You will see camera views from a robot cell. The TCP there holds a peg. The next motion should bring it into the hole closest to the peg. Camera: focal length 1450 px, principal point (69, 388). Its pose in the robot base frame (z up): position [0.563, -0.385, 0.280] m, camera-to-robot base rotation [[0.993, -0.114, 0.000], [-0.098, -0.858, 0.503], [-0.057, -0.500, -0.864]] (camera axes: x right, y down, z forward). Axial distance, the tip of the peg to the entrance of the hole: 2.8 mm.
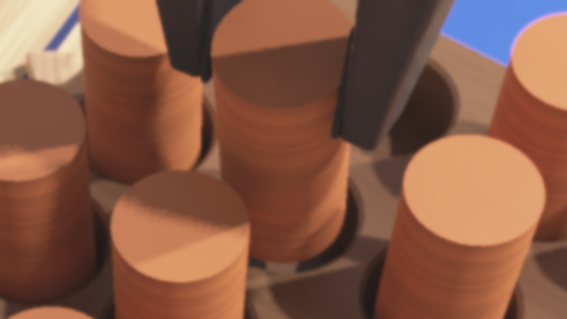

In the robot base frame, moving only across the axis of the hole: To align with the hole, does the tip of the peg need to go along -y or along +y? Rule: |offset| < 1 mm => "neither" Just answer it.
+y

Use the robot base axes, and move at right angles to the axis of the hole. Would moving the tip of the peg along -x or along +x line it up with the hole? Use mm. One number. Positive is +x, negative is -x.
+1.0

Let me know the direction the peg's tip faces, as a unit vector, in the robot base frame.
[0.09, 0.11, -0.99]

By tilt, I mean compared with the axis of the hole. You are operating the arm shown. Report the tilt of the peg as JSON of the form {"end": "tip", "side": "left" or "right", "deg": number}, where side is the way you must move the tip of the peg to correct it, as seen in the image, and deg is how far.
{"end": "tip", "side": "left", "deg": 3}

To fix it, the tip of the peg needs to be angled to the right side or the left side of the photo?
It needs to be angled to the left side.

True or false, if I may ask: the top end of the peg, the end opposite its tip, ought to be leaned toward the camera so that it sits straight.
False

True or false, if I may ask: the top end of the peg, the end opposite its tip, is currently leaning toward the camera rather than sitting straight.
True

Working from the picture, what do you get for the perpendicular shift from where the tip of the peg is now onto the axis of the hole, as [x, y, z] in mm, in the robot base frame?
[1.0, 2.0, 0.0]

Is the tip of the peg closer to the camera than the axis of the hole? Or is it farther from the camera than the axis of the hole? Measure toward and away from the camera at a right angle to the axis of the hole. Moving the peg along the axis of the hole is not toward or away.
Closer

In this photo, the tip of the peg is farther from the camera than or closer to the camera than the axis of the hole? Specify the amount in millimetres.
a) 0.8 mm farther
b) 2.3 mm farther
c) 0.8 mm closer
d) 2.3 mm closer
d

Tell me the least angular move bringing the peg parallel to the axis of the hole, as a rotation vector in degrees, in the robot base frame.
[-6, 5, 0]

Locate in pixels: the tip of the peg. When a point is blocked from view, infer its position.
(283, 210)

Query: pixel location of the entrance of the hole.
(286, 210)

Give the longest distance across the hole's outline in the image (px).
146 px

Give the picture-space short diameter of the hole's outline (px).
116 px

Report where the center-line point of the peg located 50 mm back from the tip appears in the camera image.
(283, 62)

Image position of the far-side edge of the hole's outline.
(292, 153)

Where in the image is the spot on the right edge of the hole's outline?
(359, 217)

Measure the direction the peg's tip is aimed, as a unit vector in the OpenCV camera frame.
[0.14, 0.39, 0.91]

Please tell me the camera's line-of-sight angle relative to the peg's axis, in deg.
30 degrees

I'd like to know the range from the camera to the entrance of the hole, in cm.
30.1 cm

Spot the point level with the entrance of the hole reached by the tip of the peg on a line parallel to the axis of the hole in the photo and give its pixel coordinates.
(282, 219)

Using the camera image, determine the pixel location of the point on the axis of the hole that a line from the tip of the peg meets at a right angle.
(287, 202)
